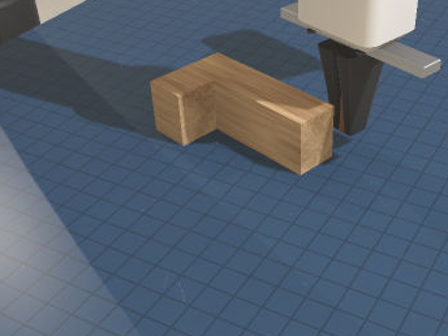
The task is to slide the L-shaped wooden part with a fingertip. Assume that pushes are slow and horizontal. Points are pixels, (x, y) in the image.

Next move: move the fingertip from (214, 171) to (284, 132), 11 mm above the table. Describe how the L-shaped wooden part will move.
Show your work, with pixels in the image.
In the image, it goes mostly right.
The center of mass is at (240, 109). Projected to the push's height, it's at (241, 117).
The push's line passes below the center of mass.
Pushing right, below the center of mass, turns it counterclockwise.
Answer: It slides, and turns counterclockwise by about 25° (seen from above).
